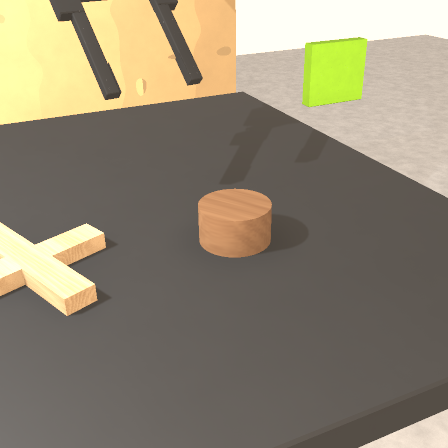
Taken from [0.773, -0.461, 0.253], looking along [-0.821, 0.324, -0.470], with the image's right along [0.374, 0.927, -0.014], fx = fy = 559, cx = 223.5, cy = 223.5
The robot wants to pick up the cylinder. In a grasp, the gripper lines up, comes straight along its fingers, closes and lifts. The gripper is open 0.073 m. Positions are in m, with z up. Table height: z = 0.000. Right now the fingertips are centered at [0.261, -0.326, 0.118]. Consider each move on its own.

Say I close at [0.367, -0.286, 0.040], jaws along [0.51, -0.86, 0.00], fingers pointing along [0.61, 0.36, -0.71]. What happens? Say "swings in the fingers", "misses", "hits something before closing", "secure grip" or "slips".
misses

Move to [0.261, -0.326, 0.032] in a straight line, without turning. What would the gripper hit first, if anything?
Nothing

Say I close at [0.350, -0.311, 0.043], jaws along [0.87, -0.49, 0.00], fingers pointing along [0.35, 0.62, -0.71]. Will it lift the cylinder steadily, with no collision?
No

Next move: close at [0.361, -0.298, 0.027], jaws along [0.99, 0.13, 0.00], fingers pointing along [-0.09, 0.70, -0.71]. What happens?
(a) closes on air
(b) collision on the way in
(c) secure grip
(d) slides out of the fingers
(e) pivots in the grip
c

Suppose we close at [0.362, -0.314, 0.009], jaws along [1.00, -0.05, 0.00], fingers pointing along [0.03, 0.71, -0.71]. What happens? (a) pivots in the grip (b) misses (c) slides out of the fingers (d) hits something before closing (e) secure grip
c

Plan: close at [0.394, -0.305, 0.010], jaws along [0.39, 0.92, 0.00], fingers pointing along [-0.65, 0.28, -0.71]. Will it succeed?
No

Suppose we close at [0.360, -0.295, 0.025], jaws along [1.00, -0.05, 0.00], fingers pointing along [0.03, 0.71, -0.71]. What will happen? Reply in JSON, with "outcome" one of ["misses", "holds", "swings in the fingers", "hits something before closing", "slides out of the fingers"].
{"outcome": "holds"}

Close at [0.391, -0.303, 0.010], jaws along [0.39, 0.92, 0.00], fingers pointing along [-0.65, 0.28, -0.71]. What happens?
A finger catches its edge, and pushes it aside.

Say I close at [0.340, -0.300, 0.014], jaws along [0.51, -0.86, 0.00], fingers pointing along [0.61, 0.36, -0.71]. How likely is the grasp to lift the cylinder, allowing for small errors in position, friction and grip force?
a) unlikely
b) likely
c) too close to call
a

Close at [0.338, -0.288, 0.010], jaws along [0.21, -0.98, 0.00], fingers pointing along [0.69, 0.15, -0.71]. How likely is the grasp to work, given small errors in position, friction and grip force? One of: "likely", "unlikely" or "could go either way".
could go either way
